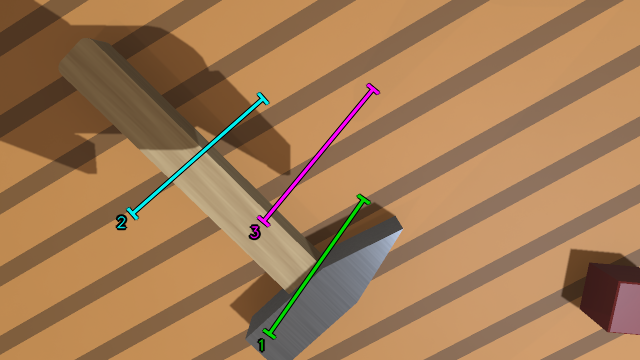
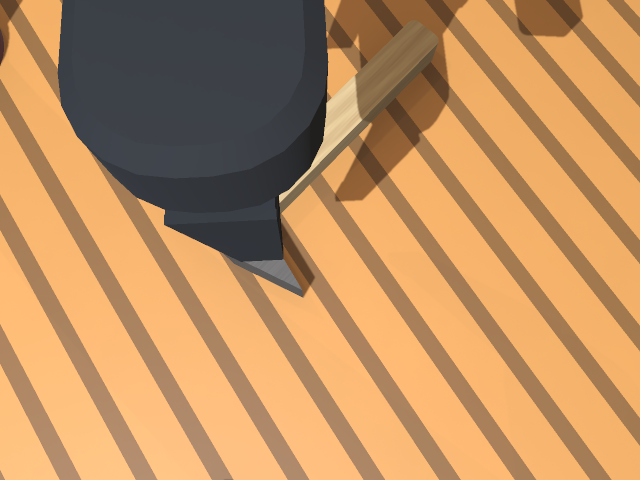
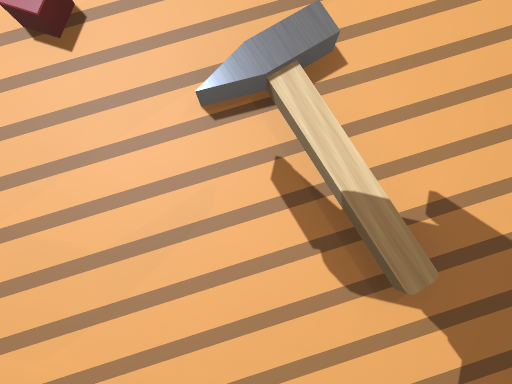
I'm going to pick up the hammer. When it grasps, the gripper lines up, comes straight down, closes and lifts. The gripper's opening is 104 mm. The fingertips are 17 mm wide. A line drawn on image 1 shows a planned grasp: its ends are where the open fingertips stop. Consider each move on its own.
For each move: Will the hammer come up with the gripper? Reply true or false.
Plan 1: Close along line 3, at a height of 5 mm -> false
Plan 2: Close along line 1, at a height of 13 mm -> false
